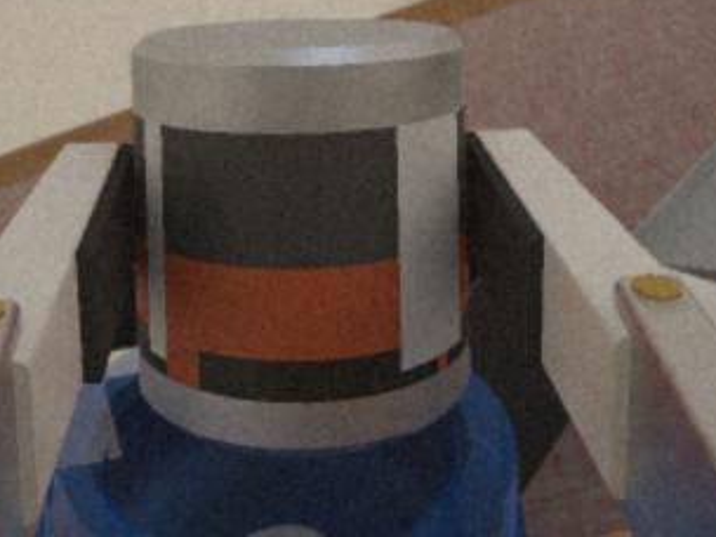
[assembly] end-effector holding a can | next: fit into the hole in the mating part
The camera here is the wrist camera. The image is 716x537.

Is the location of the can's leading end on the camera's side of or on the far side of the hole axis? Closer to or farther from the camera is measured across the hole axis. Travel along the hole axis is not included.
far side
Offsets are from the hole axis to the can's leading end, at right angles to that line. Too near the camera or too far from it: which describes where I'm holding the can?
Too far from it.
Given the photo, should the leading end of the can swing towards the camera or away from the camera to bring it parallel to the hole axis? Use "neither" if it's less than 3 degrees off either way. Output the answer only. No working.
away
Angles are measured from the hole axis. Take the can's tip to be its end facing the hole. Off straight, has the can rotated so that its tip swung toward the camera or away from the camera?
Toward the camera
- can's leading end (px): (304, 378)
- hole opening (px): (279, 427)
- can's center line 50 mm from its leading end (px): (297, 44)
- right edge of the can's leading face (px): (453, 374)
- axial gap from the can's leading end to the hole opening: 4.4 mm
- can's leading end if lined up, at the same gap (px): (278, 399)
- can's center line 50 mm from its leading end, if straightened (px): (297, 50)
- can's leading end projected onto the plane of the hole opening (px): (305, 405)
